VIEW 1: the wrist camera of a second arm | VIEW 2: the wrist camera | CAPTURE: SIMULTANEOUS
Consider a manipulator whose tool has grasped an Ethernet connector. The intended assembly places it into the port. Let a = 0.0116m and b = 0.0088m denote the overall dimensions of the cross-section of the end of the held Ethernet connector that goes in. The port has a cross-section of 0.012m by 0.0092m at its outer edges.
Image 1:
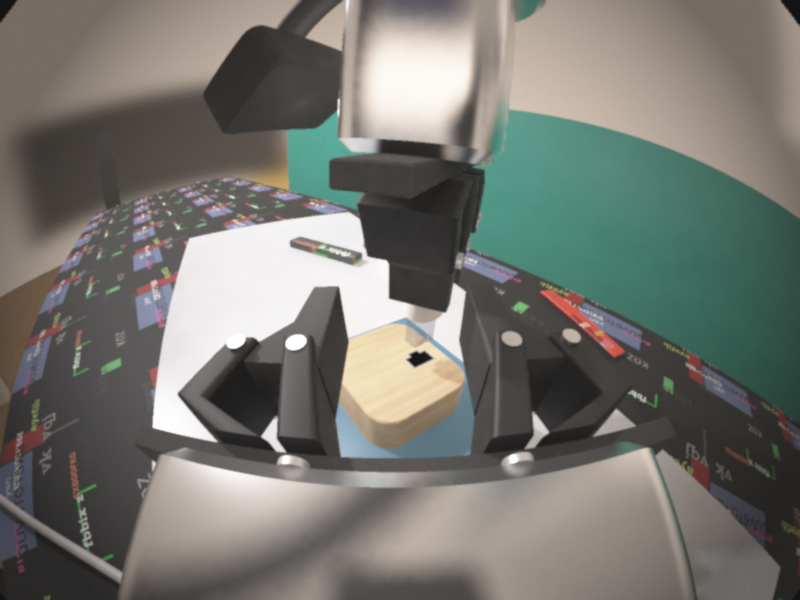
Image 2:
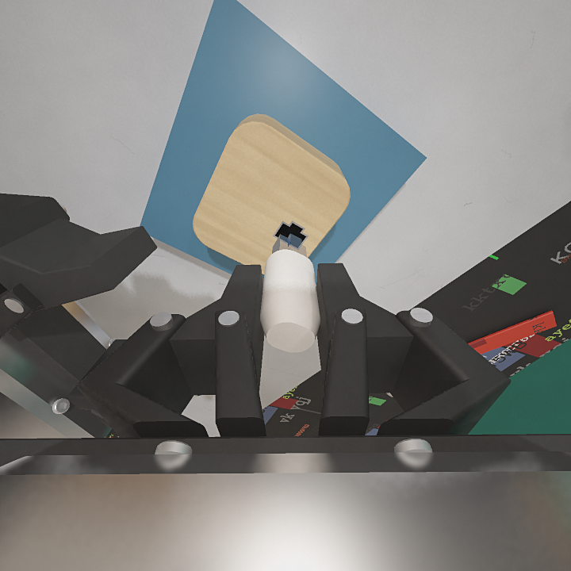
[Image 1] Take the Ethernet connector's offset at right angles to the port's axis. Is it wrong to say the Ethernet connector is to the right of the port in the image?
Yes
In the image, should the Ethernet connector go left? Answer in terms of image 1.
No
